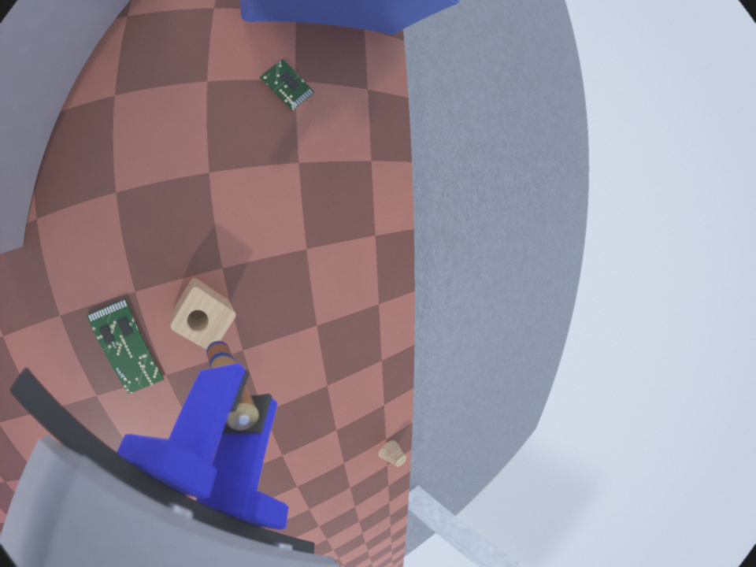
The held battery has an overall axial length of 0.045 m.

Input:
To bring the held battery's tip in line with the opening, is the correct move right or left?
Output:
Left

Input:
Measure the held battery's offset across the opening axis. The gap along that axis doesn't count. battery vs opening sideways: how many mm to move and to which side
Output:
6.4 mm, left

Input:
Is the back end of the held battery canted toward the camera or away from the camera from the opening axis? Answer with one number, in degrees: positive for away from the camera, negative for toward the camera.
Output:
+1

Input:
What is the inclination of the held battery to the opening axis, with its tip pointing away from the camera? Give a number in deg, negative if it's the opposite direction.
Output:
-1
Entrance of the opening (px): (198, 320)
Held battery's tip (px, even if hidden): (218, 351)
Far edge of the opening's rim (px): (200, 331)
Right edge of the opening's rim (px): (208, 318)
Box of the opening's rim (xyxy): [187, 310, 208, 331]
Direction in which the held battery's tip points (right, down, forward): [-0.61, -0.25, 0.75]
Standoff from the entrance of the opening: 38.6 mm
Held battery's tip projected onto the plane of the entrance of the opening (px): (209, 319)
